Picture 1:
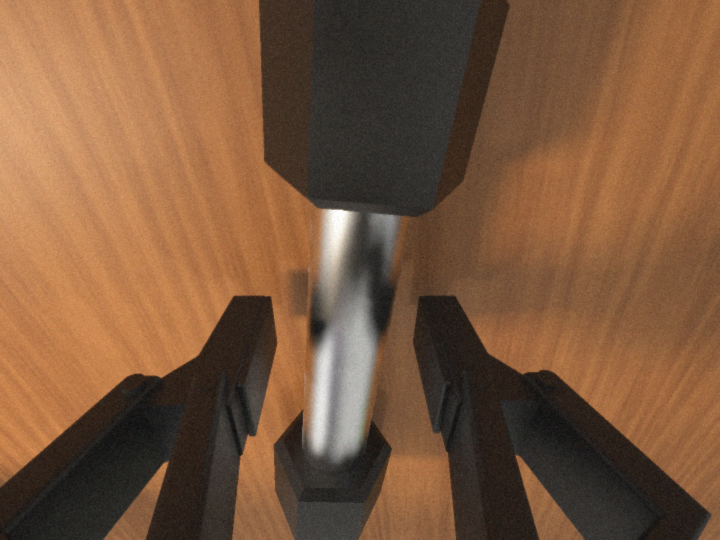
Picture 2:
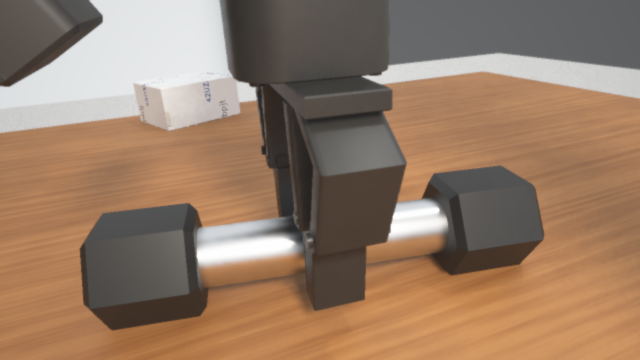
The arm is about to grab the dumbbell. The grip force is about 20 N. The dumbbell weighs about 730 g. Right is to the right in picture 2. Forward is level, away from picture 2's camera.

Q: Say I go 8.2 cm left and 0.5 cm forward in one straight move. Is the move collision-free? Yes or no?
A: No
